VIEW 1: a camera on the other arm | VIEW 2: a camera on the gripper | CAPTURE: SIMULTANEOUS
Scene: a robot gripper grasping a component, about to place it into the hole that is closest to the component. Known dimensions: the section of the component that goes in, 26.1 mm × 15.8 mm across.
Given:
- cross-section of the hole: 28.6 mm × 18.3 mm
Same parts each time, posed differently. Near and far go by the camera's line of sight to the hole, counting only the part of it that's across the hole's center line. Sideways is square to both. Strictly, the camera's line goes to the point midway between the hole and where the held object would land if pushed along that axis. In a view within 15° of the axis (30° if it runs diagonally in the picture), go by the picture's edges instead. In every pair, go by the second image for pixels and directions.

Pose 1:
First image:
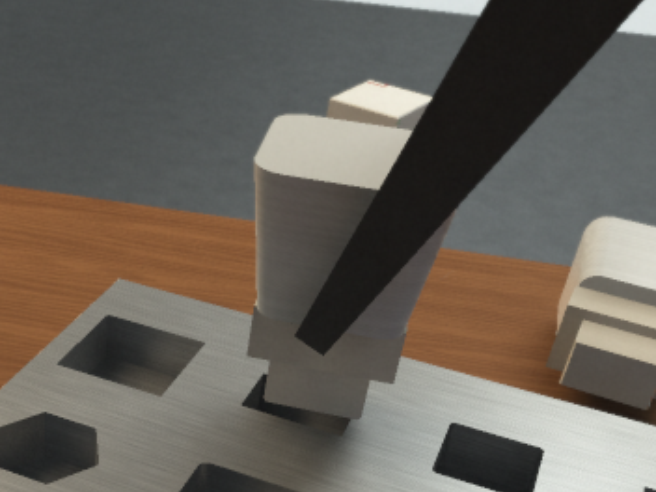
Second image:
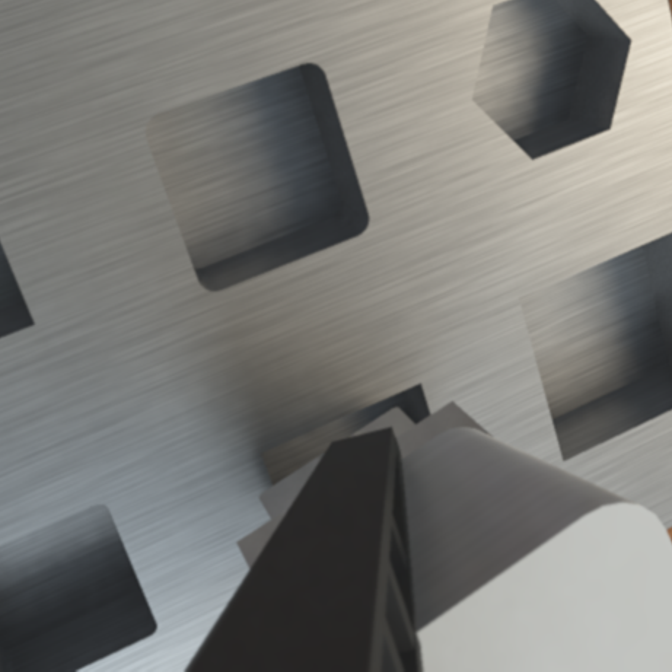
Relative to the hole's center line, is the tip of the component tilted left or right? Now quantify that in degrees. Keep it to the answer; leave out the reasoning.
0°
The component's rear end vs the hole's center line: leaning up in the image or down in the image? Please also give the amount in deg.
down, 1°
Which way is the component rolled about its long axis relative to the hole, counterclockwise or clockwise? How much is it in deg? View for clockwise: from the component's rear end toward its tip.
counterclockwise, 10°
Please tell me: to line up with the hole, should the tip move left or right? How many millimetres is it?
right, 3 mm
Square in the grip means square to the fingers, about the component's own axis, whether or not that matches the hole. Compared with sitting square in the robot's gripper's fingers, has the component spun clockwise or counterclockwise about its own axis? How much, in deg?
counterclockwise, 10°
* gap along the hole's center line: 3 mm

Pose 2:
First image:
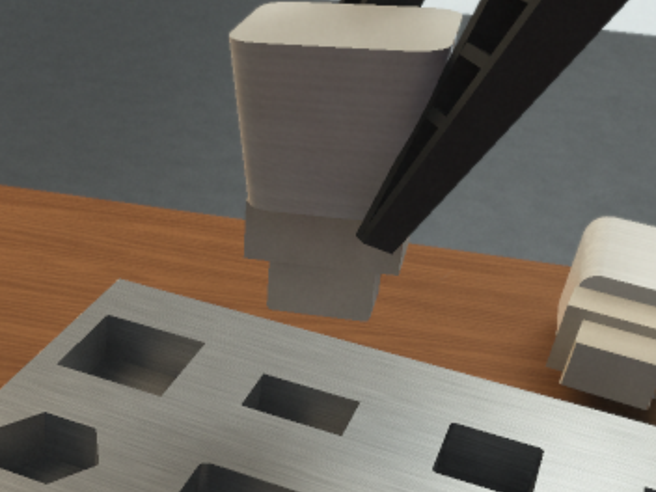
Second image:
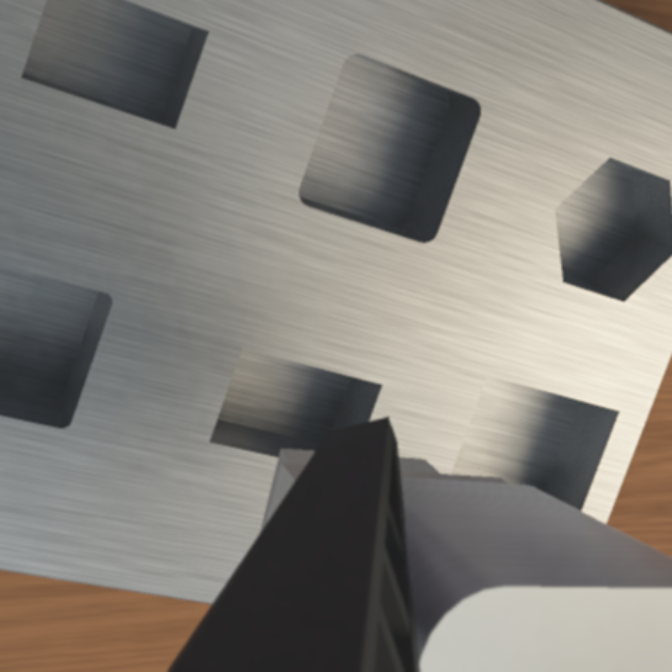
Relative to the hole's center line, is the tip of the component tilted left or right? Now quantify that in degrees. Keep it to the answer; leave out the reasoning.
left, 5°
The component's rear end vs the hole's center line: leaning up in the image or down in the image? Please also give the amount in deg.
down, 3°
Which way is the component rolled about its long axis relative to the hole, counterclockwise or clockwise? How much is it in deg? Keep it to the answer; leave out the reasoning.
counterclockwise, 6°
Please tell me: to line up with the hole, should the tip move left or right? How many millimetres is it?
right, 1 mm
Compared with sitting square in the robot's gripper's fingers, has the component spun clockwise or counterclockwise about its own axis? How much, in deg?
clockwise, 32°
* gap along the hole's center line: 30 mm

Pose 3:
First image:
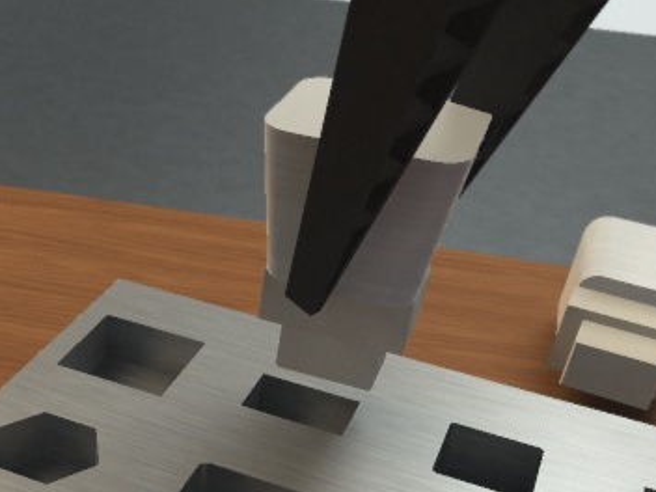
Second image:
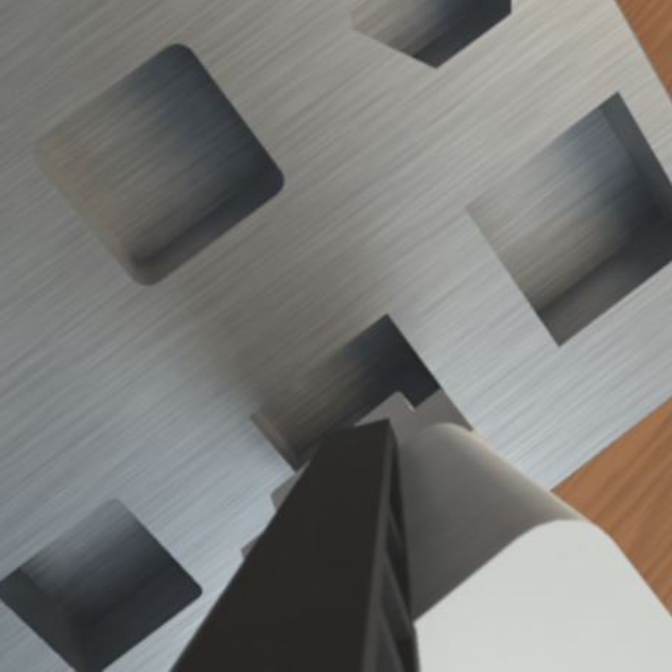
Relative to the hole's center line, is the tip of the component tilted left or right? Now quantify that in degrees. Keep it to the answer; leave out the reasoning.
0°
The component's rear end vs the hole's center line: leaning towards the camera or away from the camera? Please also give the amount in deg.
0°
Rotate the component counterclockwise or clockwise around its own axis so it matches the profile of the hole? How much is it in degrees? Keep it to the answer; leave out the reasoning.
clockwise, 2°
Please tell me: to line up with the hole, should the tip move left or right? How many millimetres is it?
right, 4 mm
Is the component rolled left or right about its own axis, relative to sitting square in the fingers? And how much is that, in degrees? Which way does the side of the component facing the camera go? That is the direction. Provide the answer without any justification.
left, 20°
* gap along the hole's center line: 11 mm
